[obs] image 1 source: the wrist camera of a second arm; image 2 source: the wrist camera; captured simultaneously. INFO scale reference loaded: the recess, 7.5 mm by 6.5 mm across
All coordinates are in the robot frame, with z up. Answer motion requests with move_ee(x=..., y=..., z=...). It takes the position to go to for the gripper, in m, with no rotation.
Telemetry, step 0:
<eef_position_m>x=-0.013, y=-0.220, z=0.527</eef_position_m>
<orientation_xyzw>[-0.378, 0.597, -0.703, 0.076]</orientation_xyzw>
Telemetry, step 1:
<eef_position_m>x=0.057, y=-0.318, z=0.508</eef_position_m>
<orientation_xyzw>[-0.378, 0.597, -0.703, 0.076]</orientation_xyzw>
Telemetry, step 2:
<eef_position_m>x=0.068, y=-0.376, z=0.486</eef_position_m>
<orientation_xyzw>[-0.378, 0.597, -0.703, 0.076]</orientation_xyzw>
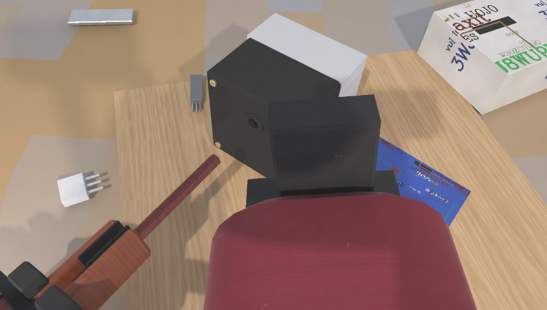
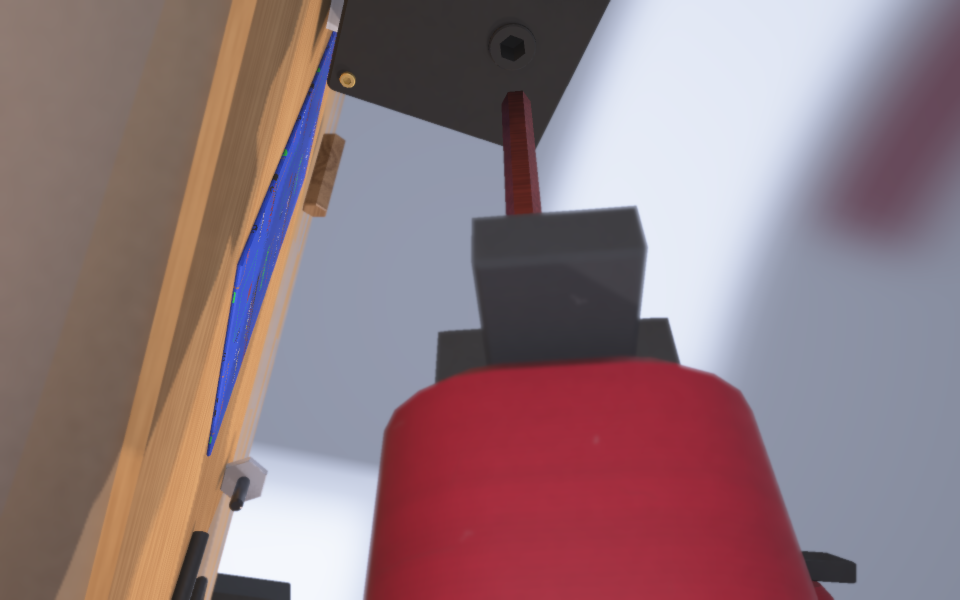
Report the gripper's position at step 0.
x=-0.013, y=-0.220, z=0.527
